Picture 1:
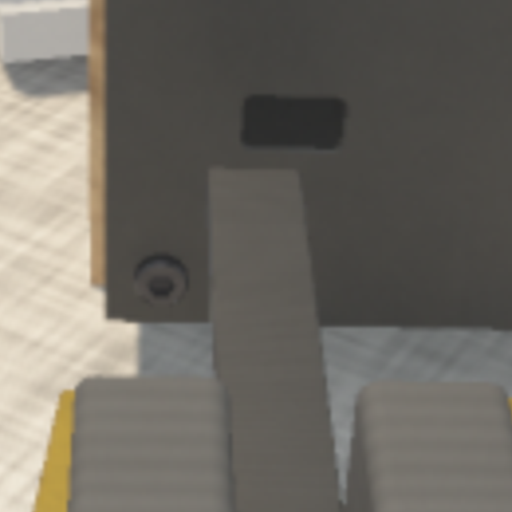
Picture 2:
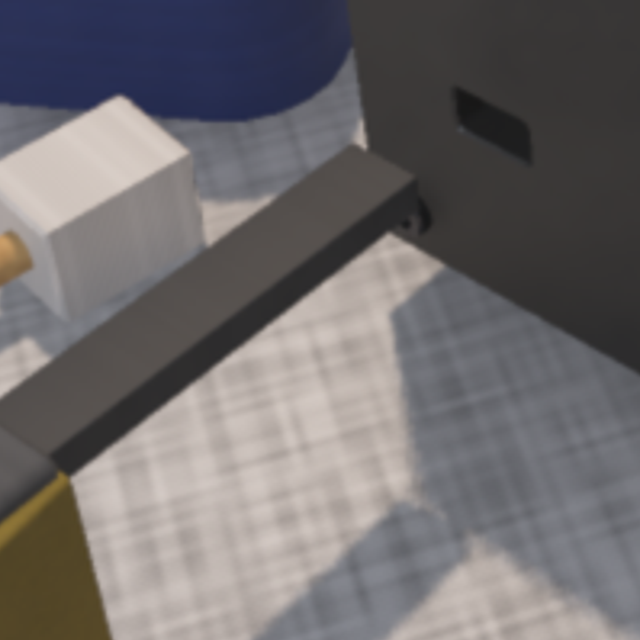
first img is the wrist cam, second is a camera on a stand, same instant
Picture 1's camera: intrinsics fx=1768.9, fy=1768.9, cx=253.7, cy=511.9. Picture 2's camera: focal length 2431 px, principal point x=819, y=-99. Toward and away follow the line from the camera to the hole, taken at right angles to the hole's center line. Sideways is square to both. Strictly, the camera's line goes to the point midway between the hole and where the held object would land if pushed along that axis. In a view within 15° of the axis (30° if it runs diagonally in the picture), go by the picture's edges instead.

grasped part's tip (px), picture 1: x=253, y=188
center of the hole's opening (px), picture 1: x=293, y=124
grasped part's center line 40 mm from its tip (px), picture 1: x=276, y=468
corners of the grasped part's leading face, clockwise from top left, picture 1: x=208, y=166, x=300, y=168, x=297, y=209, x=206, y=207
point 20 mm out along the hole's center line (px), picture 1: x=307, y=245
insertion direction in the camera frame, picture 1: [-0.04, -0.67, 0.75]
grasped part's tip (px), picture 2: x=387, y=174
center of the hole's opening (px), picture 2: x=491, y=126
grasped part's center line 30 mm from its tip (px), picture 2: x=130, y=366
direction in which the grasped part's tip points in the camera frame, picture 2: [0.58, -0.45, 0.68]
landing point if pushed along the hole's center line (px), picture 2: x=459, y=117
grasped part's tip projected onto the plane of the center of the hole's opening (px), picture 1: x=249, y=133
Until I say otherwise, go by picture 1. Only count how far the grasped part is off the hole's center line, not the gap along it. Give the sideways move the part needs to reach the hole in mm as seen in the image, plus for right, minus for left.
+4.1 mm
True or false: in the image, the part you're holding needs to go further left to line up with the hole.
False
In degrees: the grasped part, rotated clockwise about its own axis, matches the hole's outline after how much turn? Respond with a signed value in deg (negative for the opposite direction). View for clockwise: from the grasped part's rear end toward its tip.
0
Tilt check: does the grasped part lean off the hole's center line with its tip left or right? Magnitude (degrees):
0 degrees
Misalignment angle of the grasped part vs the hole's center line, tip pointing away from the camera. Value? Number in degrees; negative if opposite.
2
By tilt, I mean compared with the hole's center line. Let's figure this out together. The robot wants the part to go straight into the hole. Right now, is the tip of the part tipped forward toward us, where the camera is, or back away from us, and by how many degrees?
Back away from us, 2 degrees.
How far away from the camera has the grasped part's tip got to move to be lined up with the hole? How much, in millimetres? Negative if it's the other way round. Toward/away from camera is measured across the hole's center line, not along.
-0.4
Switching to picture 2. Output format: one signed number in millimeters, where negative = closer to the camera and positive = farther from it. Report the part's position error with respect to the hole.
3.3
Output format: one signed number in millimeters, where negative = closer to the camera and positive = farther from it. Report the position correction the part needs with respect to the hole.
-3.3
